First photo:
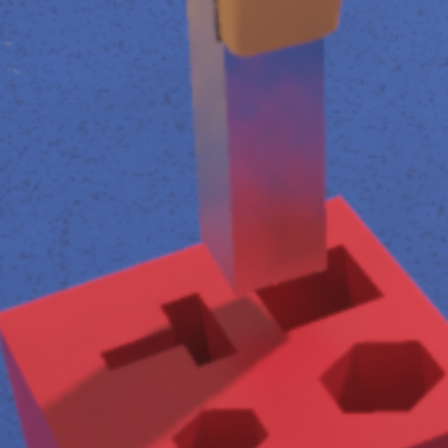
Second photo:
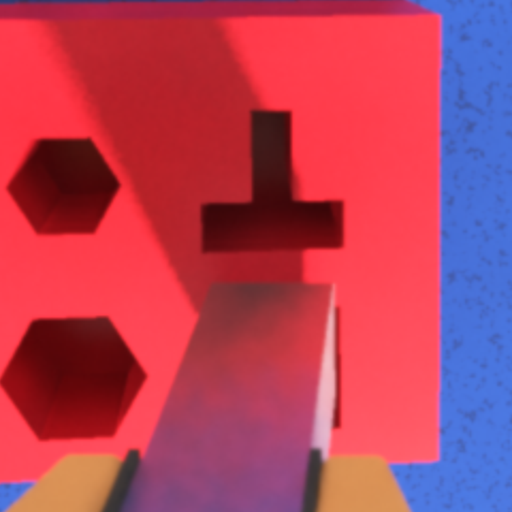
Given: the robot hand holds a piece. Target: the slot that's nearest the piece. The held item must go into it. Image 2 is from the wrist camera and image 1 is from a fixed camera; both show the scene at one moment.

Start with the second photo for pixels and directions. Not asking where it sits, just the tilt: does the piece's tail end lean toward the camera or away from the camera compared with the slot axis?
away

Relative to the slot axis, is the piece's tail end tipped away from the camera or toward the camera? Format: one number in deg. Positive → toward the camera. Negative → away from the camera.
-4

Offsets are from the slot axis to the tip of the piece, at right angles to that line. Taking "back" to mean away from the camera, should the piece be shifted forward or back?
back

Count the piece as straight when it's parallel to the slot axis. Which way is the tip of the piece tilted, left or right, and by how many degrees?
Right, 7 degrees
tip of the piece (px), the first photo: (263, 258)
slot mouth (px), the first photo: (314, 287)
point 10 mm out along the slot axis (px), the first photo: (305, 235)
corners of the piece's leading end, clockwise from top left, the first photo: (208, 244), (286, 222), (318, 271), (238, 294)
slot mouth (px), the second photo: (276, 370)
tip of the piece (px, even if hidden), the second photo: (274, 336)
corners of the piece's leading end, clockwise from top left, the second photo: (220, 287), (326, 287), (327, 385), (223, 385)
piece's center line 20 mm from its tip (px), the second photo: (258, 404)
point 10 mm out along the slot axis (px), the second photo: (278, 397)
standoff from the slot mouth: 8.8 mm
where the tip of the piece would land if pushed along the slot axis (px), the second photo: (272, 316)
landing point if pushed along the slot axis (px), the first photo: (271, 304)
